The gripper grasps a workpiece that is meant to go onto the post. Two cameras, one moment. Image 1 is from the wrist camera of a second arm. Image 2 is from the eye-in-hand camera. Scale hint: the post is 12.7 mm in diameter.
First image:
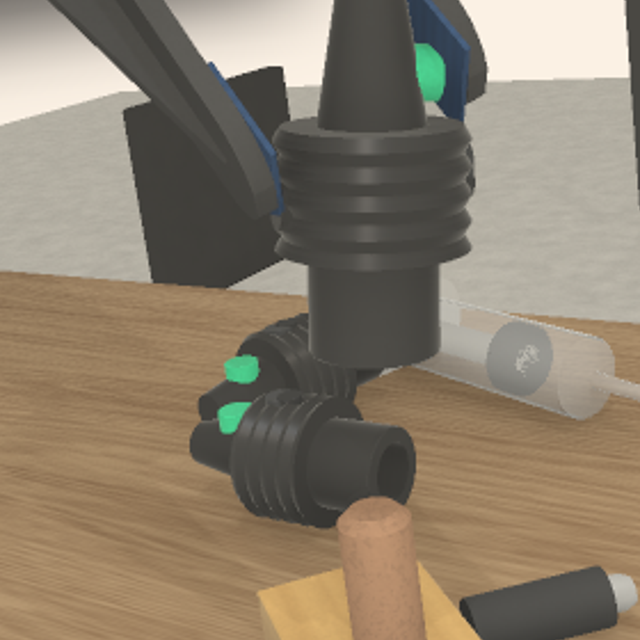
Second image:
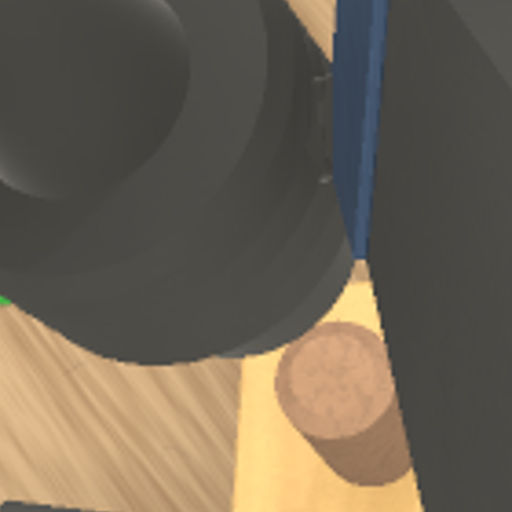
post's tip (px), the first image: (372, 508)
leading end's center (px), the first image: (374, 348)
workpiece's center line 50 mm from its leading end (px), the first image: (370, 34)
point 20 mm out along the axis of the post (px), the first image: (357, 398)
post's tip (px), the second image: (331, 374)
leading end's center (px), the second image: (245, 244)
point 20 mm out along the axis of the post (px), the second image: (294, 319)
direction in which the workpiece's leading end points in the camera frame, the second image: [0.39, 0.51, 0.77]
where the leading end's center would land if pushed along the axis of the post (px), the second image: (306, 335)
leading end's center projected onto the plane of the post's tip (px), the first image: (396, 514)
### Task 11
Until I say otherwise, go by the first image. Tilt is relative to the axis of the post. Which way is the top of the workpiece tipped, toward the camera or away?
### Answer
away
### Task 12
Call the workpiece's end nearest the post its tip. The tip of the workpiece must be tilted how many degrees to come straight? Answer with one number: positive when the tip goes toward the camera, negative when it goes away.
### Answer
-2°
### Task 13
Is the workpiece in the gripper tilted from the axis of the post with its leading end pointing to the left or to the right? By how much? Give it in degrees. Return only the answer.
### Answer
left, 6 degrees
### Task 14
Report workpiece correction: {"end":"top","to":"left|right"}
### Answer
{"end":"top","to":"left"}
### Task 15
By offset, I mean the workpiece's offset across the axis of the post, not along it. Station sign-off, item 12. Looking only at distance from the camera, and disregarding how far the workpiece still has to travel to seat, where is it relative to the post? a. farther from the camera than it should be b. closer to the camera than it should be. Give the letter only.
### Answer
b
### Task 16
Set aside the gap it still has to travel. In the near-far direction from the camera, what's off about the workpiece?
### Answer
It's too near the camera.
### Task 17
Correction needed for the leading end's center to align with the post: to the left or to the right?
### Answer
left
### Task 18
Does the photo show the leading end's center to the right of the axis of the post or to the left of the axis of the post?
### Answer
right
